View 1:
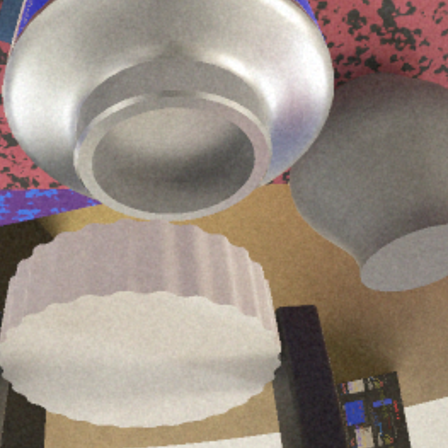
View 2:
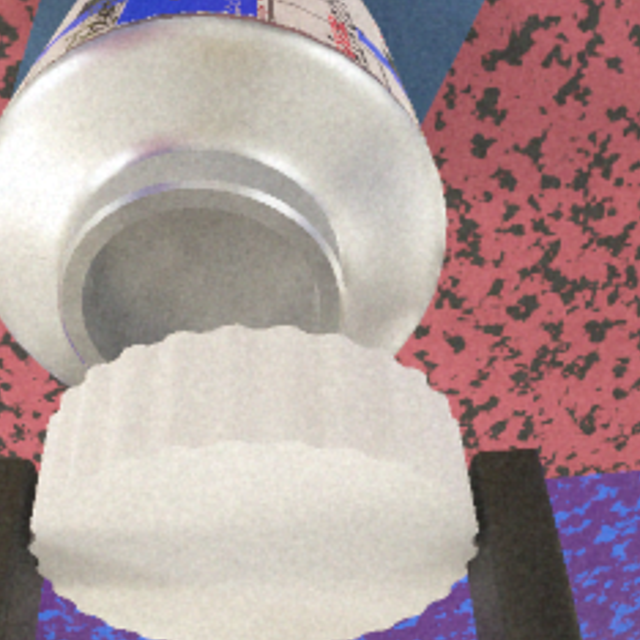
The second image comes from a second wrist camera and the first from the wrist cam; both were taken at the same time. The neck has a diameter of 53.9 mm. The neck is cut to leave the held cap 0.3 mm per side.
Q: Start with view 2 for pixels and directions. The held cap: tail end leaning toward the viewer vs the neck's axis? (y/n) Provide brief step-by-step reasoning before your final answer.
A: If it were straight, the held cap would be seen about 46° from end-on
It's seen about 56° from end-on
Its tail end leans 56 - 46 = 10° away from the viewer, so its leading end points toward the viewer
=> No
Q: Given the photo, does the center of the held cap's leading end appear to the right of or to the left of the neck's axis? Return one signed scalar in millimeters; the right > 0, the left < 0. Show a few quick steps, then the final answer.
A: Leading end at [253, 465], neck at [200, 313]
Gap along the axis ≈ 40.7 mm
Pushed straight on, it lands at [253, 304]
Its miss has a component of 52.8 px to the right
Scale that way ≈ 5.48 px/mm
Offset = 52.8 / 5.48 = 9.6 mm
=> 9.6
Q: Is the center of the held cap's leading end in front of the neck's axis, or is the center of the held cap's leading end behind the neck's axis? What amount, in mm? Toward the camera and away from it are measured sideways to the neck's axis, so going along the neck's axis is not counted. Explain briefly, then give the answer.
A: View 2: leading end at [253, 465], neck at [200, 313]
View 1: leading end at [138, 309], neck at [173, 167]
Let g be the gap along the axis, d the offset away from view 2's camera, and s the offset to the right in view 2
s ≈ 9.6 mm
In view 2 it looks 21.5 mm out along the axis: 0.59 g + 0.81 d - 0.04 s = 21.5
In view 1 it looks 32.1 mm out along the axis: 0.77 g - 0.63 d - 0.09 s = 32.1
Solving: g = 40.7 mm, d = -2.6 mm
=> 2.6 mm in front
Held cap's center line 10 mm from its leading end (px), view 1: [139, 346]
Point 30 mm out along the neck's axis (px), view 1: [179, 264]
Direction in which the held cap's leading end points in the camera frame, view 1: [-0.01, -0.65, 0.76]
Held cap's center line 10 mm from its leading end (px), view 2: [253, 524]
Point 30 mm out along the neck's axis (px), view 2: [190, 425]
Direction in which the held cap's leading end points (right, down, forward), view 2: [-0.01, -0.65, 0.76]
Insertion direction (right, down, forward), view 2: [-0.01, -0.51, 0.86]
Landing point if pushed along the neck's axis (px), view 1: [137, 172]
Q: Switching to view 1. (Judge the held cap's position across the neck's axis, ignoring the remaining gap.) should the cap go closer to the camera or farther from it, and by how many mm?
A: closer to the camera, 1.6 mm
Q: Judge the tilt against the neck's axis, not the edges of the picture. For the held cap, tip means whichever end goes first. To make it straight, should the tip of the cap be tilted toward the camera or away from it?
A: The tip should be tilted 10° toward the camera.
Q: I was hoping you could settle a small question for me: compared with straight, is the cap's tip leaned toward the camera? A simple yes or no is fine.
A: No
